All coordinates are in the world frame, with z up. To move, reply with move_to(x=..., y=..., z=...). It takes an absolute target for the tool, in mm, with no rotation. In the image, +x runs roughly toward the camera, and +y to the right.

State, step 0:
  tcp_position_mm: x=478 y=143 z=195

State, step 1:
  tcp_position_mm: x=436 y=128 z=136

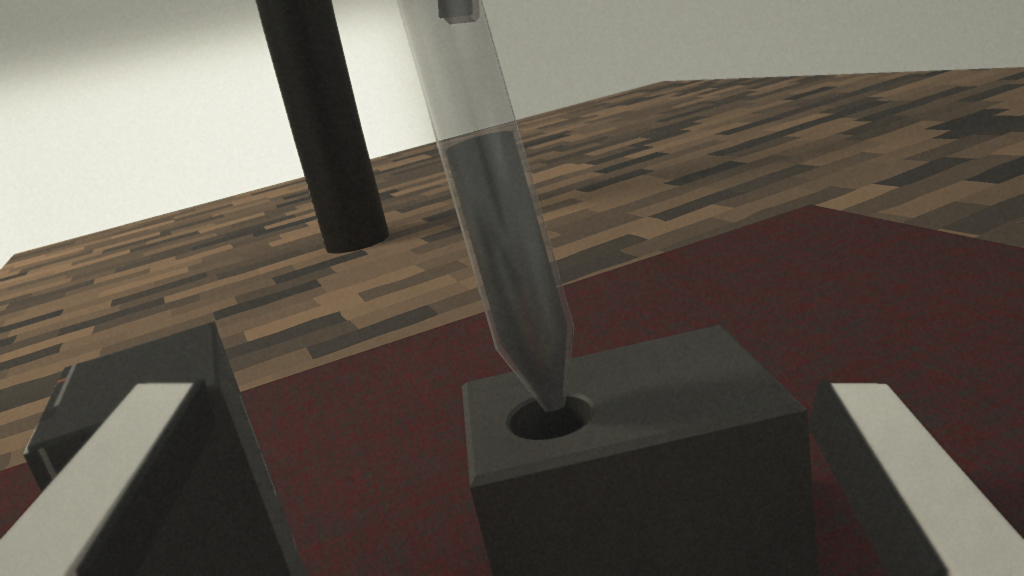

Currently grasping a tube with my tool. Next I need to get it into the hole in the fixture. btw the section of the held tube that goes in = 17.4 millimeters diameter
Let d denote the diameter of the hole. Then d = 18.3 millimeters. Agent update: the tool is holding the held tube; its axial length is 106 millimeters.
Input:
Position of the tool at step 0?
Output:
x=478 y=143 z=195
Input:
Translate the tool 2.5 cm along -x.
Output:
move_to(x=411, y=128, z=136)
